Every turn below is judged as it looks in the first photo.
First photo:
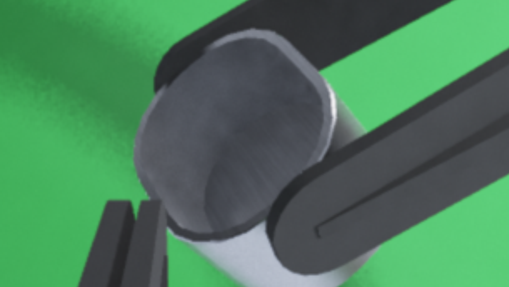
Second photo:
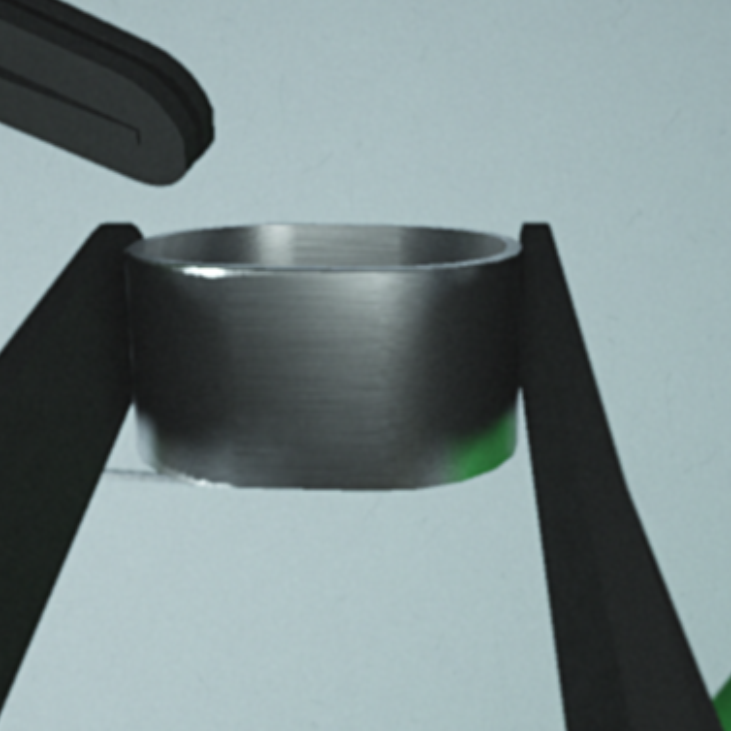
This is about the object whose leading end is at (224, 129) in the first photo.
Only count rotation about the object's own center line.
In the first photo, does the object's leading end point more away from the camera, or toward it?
toward

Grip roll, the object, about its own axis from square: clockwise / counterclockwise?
clockwise
